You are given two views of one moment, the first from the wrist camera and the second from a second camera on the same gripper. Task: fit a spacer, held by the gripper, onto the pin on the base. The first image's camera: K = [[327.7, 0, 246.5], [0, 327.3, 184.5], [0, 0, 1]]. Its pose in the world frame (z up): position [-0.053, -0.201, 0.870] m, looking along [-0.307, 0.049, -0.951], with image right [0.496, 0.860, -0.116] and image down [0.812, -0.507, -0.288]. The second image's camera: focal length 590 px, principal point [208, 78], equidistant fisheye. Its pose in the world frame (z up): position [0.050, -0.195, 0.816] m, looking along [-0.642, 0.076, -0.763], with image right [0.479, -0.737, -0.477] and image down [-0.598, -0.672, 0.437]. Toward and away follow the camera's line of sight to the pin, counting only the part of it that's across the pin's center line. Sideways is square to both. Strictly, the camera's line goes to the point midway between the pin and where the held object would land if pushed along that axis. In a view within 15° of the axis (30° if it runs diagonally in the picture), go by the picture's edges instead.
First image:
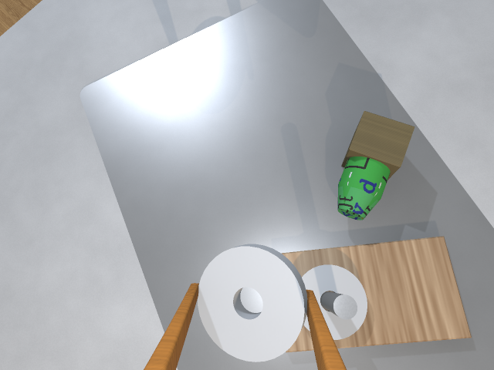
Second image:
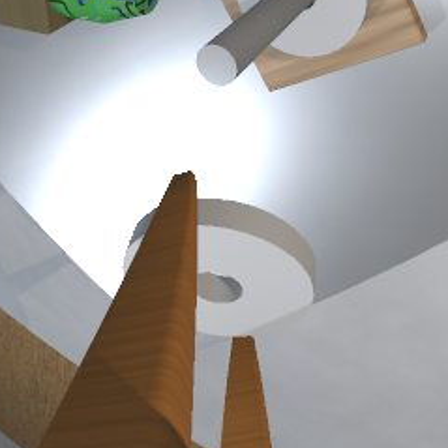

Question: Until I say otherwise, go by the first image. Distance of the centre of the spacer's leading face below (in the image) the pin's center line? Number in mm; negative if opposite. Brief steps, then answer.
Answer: Leading end at [254, 297], pin at [345, 306]
Gap along the axis ≈ 21.5 mm
Pushed straight on, it lands at [258, 295]
Its miss has a component of 10.6 px up in the image
Scale that way ≈ 2.38 px/mm
Offset = 10.6 / 2.38 = 4.5 mm
=> -4.5
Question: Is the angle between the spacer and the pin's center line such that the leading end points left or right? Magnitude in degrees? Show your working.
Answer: Leading end at [254, 297]
10 mm back along its center line: [245, 305]
If it were straight, that would be at [251, 298]
The difference has a component of 6.2 px left
At about 2.74 px/mm, that's 6.2 / 2.74 = 2.3 mm
Its back end leans asin(2.3 / 10) = 13° that way, so its leading end points right
=> right, 13 degrees
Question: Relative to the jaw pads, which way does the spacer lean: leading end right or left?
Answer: right
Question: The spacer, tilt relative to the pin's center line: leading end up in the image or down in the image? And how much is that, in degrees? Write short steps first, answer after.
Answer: Leading end at [254, 297]
10 mm back along its center line: [245, 305]
If it were straight, that would be at [251, 298]
The difference has a component of 6.6 px down in the image
At about 2.92 px/mm, that's 6.6 / 2.92 = 2.3 mm
Its back end leans asin(2.3 / 10) = 13° that way, so its leading end points up in the image
=> up, 13 degrees
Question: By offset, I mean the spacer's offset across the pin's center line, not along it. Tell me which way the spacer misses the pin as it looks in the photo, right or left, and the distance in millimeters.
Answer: Left, 37.9 millimeters
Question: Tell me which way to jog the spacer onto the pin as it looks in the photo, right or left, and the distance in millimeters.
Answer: Right, 37.9 millimeters
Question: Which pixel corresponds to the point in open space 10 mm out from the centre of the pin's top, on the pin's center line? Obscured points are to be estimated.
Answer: [349, 308]
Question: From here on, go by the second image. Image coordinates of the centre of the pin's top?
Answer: [216, 65]
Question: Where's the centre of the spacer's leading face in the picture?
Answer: [222, 261]
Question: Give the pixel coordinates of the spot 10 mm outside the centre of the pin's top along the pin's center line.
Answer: [193, 85]
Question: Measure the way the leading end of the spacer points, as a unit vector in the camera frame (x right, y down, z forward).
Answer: [0.19, -0.57, 0.80]
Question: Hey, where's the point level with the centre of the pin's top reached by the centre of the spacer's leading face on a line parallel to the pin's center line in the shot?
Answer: [262, 204]
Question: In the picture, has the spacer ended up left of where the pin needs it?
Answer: No
